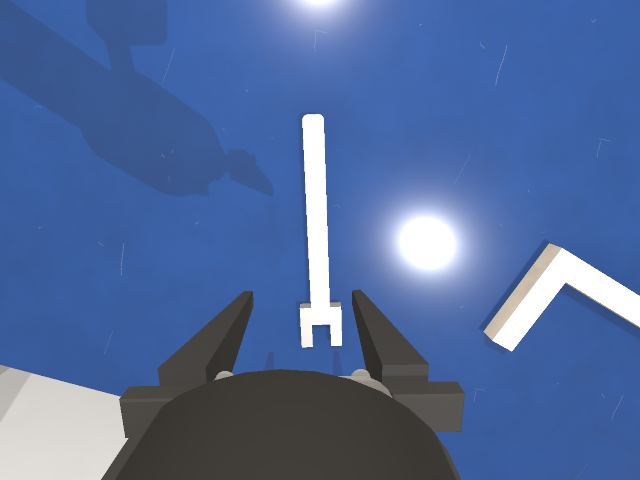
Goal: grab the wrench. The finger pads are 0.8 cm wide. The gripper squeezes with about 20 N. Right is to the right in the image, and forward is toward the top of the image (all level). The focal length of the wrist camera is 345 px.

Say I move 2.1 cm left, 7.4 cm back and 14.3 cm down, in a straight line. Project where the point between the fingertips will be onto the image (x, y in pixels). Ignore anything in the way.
(285, 311)

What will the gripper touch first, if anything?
The wrench

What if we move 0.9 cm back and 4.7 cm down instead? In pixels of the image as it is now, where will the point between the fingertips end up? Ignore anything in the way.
(305, 280)

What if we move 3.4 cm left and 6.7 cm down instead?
(254, 257)

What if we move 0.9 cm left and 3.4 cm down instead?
(289, 274)

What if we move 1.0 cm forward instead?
(302, 276)

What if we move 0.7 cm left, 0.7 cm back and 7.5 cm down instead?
(296, 264)

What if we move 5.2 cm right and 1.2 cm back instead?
(410, 319)

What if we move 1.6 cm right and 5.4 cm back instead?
(334, 395)

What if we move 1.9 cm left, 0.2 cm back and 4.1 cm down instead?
(272, 273)
